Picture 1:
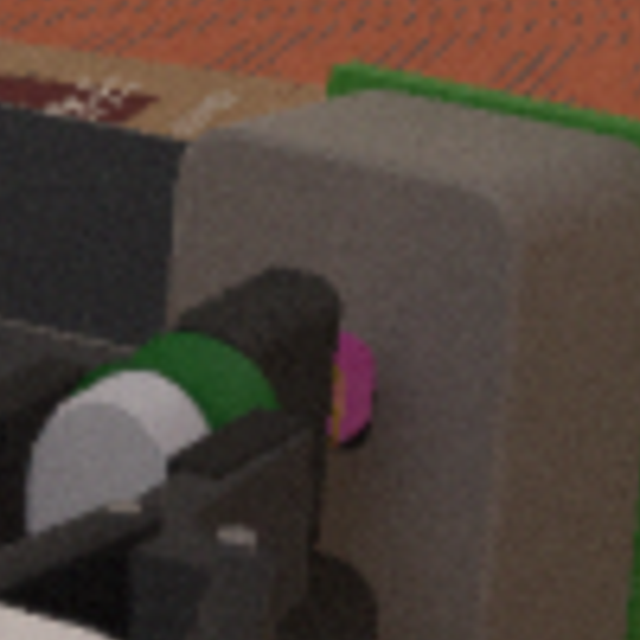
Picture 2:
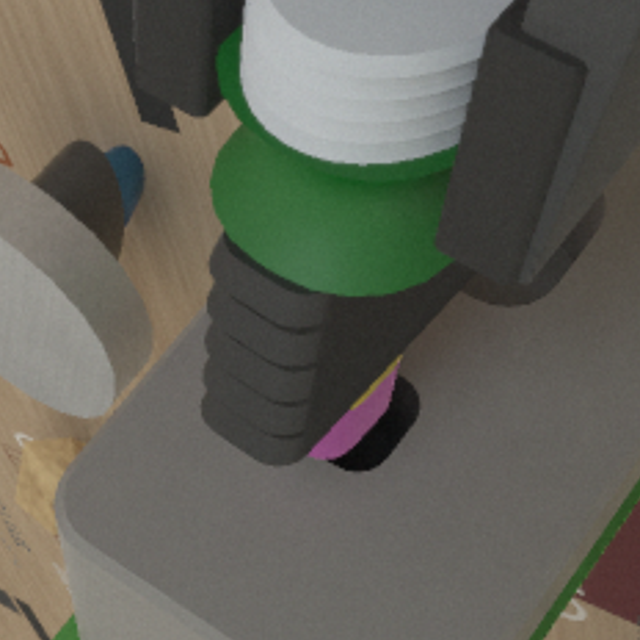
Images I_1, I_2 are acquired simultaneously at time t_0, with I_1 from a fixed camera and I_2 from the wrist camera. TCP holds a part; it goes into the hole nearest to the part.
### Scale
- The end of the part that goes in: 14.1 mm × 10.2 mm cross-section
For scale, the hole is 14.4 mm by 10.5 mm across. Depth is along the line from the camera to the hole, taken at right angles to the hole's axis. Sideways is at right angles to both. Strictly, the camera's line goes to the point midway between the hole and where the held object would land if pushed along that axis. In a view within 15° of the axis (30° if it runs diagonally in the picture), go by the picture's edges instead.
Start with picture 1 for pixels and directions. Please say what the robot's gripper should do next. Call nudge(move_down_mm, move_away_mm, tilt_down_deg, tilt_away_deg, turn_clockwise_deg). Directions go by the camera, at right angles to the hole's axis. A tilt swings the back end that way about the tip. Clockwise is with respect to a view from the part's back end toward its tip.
nudge(2.2, 4.0, -6, -1, -3)
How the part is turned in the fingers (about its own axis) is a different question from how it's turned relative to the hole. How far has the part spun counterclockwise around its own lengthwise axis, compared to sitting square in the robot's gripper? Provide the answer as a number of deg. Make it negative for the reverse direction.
-3.1
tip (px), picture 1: (342, 378)
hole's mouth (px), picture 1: (338, 397)
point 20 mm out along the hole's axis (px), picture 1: (264, 423)
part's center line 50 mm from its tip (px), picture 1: (156, 485)
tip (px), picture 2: (330, 413)
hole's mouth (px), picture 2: (363, 417)
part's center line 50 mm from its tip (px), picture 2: (395, 69)
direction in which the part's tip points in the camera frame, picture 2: [0.00, 0.47, 0.89]
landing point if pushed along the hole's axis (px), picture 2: (327, 430)
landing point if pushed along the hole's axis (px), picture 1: (356, 373)
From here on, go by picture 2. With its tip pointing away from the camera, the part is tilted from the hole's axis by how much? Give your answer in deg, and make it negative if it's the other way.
-5.6
